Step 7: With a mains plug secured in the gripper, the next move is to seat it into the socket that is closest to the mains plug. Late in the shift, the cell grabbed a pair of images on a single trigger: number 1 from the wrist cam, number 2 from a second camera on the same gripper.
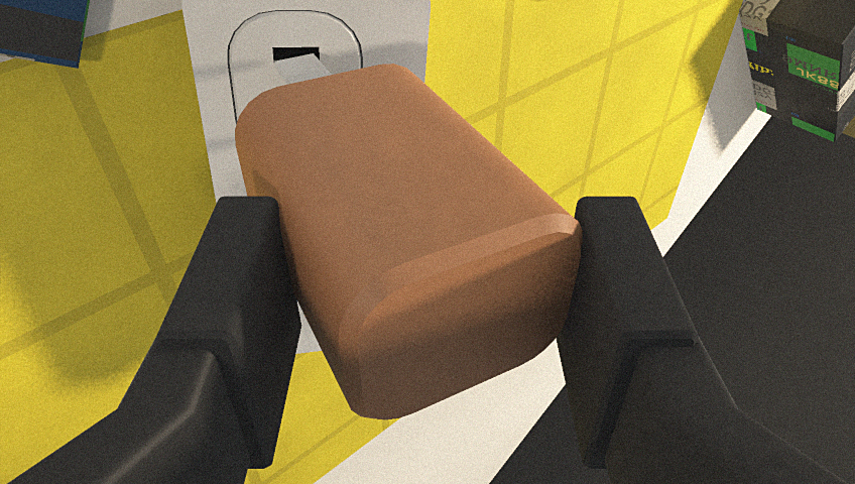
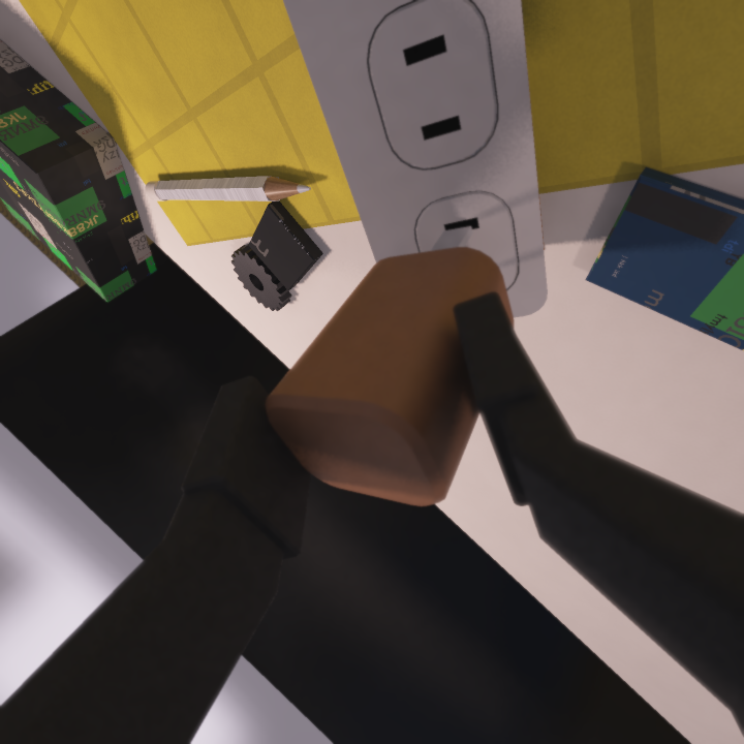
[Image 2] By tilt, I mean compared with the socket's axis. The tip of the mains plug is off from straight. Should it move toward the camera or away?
away

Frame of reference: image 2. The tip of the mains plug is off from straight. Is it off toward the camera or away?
toward

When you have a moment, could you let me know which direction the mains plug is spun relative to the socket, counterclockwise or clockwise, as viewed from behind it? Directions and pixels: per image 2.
Counterclockwise

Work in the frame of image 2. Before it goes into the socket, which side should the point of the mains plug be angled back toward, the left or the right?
It should be angled back toward the left.

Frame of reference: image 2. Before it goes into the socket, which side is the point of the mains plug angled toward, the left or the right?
It's angled toward the right.

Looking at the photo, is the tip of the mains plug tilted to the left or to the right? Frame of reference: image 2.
To the right.
